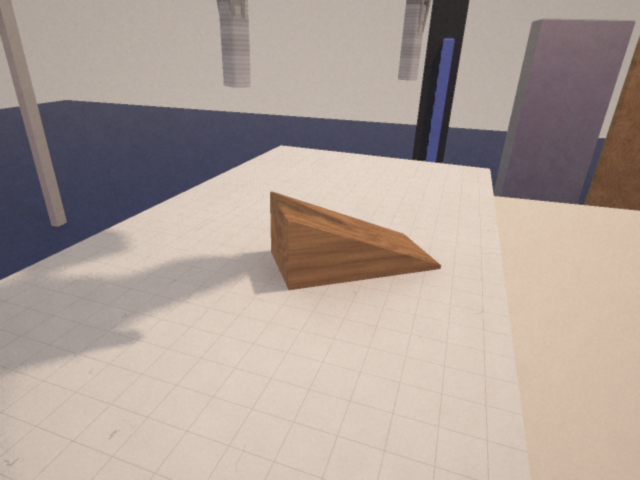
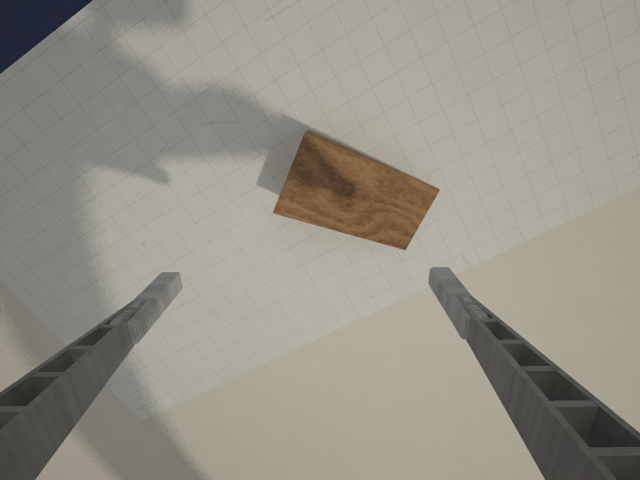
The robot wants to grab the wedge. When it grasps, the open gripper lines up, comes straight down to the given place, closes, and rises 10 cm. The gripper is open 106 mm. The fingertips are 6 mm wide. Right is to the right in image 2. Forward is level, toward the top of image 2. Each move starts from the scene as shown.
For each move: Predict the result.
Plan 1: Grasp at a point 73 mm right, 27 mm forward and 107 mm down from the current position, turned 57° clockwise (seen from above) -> It slips out of the fingers as they lift.
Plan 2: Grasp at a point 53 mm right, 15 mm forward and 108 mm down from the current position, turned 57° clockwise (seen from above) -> It slips out of the fingers as they lift.
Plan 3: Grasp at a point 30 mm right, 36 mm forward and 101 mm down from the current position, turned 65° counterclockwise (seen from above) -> It's held firmly, and lifts cleanly.
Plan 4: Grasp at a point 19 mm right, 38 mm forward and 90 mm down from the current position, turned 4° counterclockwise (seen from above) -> It slips out as the fingers close.
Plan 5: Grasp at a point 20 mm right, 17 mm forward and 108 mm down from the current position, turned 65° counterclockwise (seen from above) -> It's held firmly, and lifts cleanly.
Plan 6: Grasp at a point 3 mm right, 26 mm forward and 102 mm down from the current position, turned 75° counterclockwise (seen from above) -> It's held firmly, and lifts cleanly.
